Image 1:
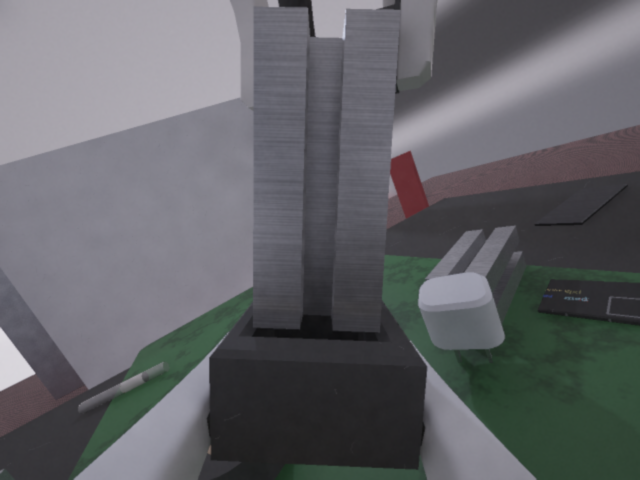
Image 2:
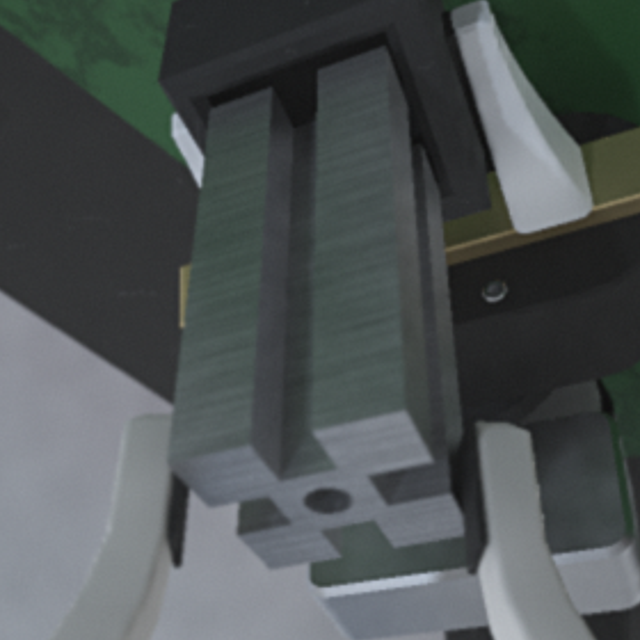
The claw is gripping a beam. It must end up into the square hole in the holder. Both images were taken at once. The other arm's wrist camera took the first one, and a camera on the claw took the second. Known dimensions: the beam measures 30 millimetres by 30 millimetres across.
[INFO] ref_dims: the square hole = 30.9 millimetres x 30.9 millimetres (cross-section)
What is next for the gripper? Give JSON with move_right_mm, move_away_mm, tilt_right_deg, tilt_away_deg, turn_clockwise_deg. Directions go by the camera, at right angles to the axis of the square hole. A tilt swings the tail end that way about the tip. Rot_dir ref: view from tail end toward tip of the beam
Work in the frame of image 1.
{"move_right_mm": -0.3, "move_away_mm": 0.0, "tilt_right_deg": 0, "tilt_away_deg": 0, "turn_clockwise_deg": 0}
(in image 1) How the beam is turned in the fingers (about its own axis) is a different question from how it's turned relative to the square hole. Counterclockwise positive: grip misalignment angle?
+24°
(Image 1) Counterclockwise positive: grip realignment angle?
-24°
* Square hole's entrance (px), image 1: [316, 309]
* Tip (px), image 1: [317, 305]
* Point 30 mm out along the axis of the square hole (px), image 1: [319, 207]
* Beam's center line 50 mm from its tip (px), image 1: [323, 130]
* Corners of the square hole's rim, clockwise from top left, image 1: [274, 290], [360, 293], [380, 337], [249, 332]
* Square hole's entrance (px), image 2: [328, 149]
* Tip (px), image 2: [329, 152]
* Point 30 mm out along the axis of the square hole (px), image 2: [327, 275]
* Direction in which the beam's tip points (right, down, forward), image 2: [0.01, -0.83, 0.56]
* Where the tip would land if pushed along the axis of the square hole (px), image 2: [329, 148]
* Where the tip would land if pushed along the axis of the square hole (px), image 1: [317, 309]
